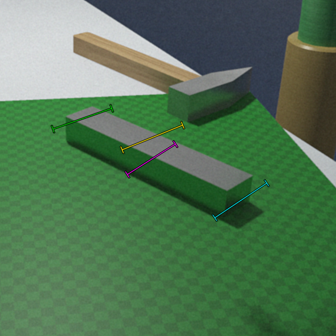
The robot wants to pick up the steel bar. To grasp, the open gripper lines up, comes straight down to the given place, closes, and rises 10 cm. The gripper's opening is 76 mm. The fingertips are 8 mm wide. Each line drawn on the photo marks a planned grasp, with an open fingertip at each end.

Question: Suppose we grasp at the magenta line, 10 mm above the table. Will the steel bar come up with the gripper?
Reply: Yes
